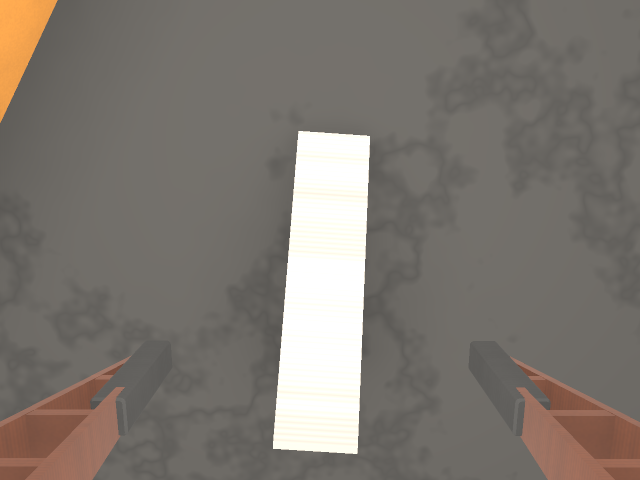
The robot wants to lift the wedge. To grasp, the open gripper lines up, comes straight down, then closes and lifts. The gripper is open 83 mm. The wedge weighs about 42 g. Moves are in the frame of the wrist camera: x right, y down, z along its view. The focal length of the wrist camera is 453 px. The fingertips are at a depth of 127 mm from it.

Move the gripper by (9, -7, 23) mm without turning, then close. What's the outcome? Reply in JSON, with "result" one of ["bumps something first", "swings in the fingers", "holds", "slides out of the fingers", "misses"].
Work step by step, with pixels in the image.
Open fingertips: (221, 315) and (472, 316)
Their height above the table: 11 mm
Way in: clear.
The fingers overlap it by 21 mm from their tips.
Width at the pads: 22 mm
Once gripped, the pads press on it head-on.
Weight: about 42 g
Center of mass: (322, 309), 3 mm horizontally from the middle of where it's gripped
The pads can hold that.
Answer: {"result": "holds"}
